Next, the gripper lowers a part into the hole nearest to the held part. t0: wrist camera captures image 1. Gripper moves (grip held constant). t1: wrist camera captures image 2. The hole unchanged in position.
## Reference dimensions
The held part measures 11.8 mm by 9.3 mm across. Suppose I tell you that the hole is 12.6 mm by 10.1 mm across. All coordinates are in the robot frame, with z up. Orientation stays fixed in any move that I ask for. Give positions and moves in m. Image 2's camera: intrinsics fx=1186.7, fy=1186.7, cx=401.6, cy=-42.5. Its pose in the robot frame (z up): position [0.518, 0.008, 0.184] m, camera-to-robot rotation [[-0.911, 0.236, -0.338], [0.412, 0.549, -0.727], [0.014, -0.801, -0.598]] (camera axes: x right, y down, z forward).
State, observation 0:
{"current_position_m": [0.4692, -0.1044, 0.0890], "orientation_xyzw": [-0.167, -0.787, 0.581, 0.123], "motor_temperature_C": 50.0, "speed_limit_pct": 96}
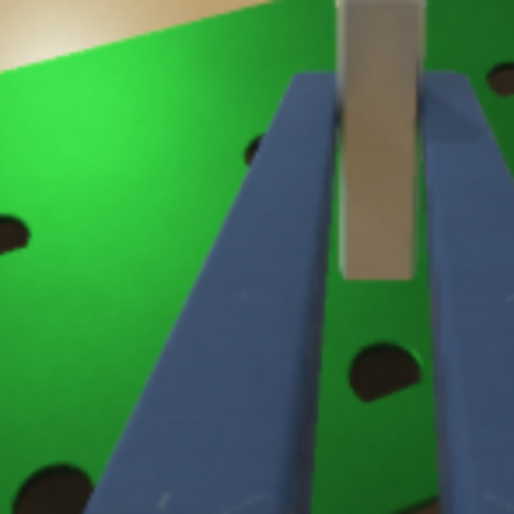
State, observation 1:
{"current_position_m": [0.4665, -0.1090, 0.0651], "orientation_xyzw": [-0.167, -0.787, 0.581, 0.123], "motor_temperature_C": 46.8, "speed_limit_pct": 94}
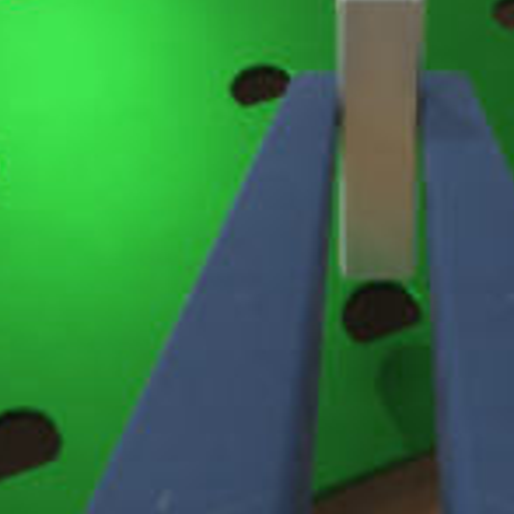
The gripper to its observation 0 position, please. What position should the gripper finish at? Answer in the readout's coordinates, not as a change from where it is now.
[0.4692, -0.1044, 0.0890]

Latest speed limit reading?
94%

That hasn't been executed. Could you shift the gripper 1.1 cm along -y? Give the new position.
[0.4665, -0.1200, 0.0651]

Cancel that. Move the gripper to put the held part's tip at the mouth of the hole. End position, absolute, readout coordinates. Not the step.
[0.4662, -0.1080, 0.0546]
